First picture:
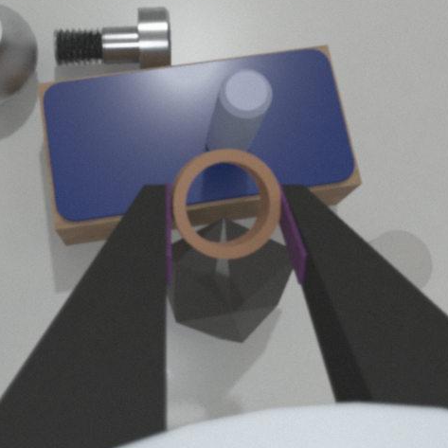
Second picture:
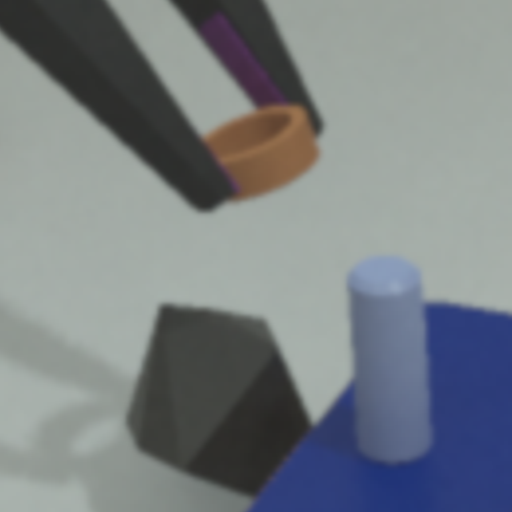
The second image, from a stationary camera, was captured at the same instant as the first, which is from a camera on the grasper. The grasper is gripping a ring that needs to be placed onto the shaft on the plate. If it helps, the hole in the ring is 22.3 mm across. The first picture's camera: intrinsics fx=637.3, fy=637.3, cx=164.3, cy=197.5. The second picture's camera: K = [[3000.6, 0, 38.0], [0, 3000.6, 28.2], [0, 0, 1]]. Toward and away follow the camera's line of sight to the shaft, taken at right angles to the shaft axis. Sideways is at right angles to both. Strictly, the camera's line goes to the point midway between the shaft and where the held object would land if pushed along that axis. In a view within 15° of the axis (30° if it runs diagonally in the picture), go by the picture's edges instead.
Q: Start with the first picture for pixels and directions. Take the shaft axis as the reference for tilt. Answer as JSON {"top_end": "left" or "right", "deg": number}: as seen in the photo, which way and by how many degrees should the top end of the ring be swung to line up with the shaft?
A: {"top_end": "left", "deg": 10.3}

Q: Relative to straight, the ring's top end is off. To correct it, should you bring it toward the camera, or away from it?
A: away

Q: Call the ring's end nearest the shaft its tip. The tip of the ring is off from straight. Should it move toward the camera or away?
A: toward

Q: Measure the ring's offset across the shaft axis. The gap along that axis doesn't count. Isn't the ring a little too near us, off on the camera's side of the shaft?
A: Yes
